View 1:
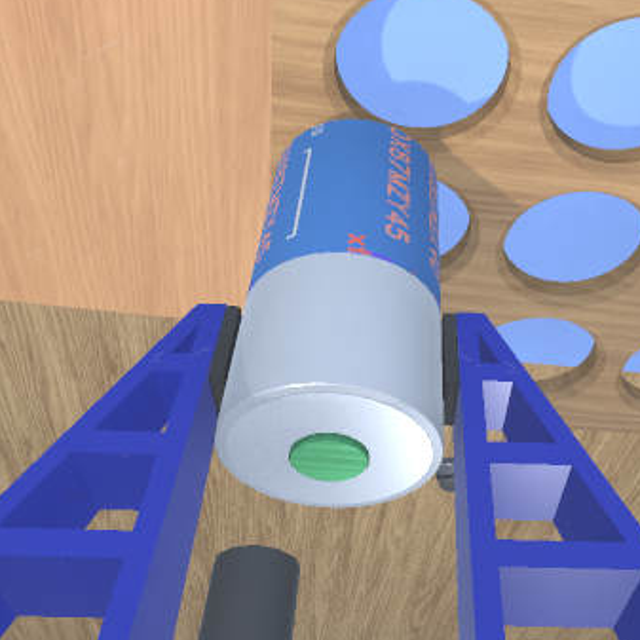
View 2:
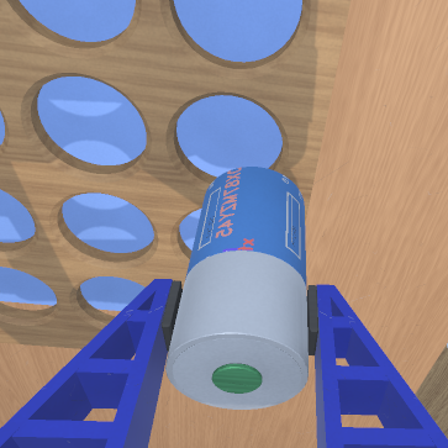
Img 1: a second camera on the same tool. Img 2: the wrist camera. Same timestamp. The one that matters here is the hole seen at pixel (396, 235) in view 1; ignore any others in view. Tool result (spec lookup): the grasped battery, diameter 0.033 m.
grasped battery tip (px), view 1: x=357, y=184
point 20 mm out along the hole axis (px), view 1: x=394, y=301
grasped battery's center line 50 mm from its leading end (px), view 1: x=336, y=389
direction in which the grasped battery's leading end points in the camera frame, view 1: [0.00, -0.65, 0.76]
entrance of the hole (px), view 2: x=227, y=148
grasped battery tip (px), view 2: x=254, y=207
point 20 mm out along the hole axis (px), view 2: x=220, y=188
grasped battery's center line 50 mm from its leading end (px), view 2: x=241, y=335
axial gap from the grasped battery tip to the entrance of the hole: 5.2 mm
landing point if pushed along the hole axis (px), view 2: x=255, y=197
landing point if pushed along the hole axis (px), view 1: x=358, y=168

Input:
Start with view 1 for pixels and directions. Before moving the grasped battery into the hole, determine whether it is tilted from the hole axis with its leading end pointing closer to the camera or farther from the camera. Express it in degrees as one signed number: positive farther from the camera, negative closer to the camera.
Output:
0

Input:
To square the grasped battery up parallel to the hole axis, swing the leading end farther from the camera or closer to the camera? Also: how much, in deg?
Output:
0°

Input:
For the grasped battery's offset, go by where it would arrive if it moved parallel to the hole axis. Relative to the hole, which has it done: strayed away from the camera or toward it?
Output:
toward

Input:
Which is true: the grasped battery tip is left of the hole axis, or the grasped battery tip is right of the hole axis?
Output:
left

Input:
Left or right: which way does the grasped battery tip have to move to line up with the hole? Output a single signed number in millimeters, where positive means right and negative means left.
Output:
9.2
